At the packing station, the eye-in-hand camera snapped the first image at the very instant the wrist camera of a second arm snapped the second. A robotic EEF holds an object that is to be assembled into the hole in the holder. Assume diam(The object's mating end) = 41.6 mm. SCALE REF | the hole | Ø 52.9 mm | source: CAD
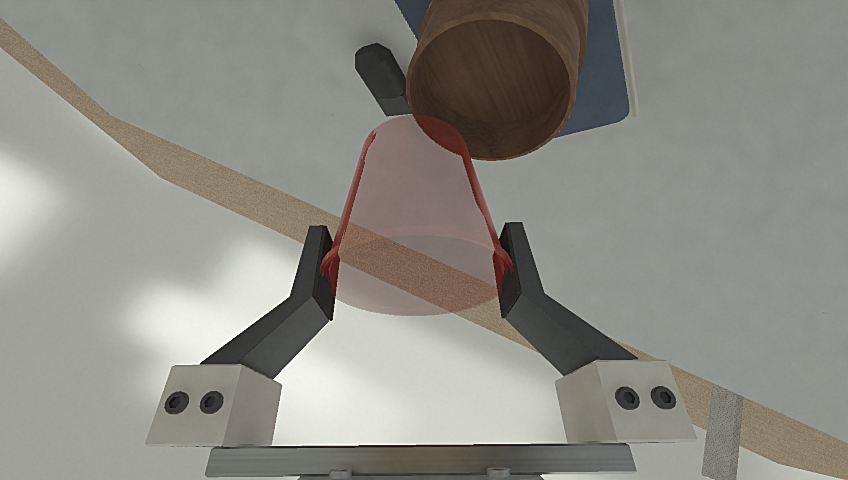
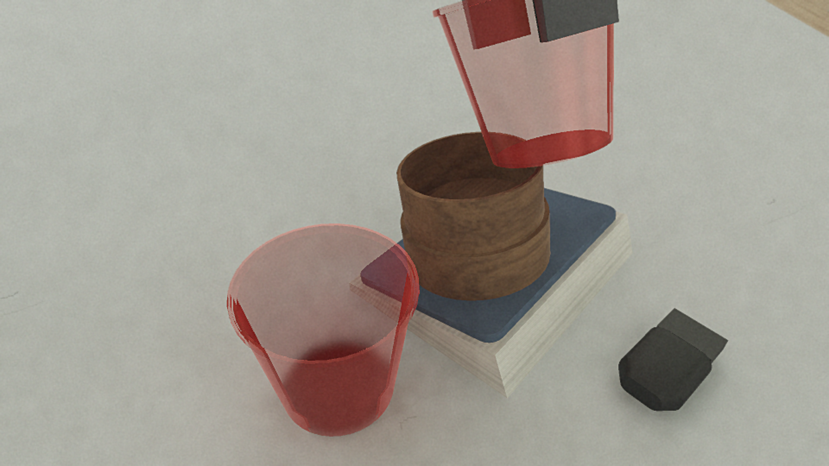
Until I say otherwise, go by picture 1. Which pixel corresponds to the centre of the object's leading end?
(414, 158)

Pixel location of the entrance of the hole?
(484, 102)

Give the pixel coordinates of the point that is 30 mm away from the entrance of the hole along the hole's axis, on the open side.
(467, 167)

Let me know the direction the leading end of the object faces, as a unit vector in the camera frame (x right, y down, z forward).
[-0.01, -0.85, 0.52]

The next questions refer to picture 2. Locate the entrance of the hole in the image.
(468, 163)

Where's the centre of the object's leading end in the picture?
(551, 148)

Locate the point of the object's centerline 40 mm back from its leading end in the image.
(530, 31)

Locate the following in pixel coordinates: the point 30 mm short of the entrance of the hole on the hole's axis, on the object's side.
(460, 88)

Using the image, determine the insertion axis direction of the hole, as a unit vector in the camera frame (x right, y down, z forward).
[0.14, 0.82, 0.56]

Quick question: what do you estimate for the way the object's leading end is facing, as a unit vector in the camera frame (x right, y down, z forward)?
[0.25, 0.92, 0.31]

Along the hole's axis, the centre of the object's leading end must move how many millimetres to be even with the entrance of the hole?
9.6 mm

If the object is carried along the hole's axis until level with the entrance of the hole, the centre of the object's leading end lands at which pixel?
(551, 172)

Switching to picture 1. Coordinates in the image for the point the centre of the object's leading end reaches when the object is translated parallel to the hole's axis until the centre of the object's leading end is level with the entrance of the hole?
(420, 141)

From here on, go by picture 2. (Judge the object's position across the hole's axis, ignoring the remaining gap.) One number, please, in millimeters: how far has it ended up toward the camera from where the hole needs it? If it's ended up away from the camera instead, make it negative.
+12.2 mm

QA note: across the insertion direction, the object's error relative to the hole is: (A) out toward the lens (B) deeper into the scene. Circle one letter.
A

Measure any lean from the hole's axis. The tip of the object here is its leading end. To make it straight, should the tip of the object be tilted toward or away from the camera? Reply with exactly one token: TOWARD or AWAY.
AWAY

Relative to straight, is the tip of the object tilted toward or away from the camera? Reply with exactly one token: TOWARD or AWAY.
TOWARD

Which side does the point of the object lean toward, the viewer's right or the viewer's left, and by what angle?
The viewer's right, 8°

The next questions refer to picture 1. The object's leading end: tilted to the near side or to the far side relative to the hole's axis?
Far side

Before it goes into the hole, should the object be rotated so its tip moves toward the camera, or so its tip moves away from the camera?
It should be rotated so its tip moves toward the camera.
